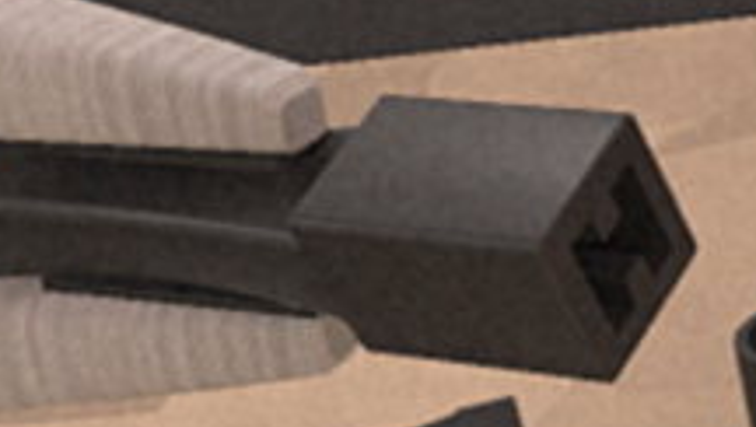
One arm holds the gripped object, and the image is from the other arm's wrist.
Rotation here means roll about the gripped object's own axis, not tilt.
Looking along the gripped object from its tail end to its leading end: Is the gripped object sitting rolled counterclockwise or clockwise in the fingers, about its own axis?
clockwise
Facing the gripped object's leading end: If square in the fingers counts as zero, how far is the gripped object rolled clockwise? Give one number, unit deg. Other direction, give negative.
-22.1
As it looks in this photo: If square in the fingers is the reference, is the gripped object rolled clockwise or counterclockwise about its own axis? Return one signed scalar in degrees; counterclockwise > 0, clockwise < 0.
22.1
